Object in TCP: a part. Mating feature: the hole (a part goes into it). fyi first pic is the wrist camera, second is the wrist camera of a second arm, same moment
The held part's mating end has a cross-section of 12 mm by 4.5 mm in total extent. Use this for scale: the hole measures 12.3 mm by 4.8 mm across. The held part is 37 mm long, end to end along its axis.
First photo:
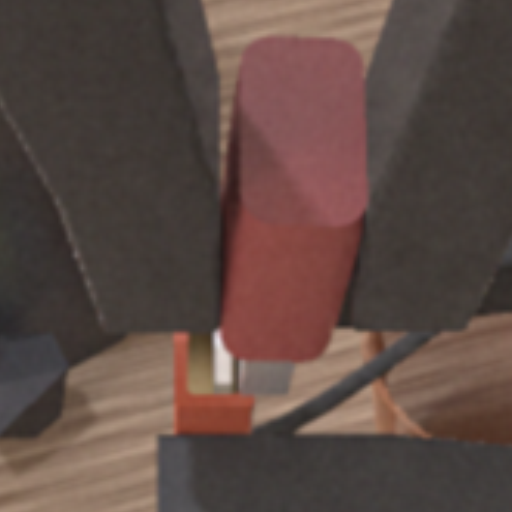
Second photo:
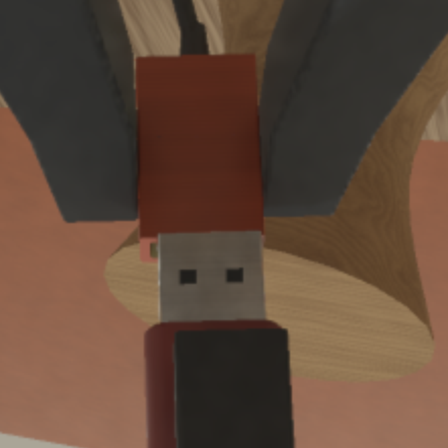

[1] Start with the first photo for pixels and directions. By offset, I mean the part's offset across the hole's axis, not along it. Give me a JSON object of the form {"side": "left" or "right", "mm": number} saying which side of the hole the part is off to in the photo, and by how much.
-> {"side": "right", "mm": 4}

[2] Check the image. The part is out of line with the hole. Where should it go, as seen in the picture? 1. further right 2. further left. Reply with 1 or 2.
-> 2

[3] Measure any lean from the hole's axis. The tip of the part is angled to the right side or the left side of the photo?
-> It is angled to the left side.
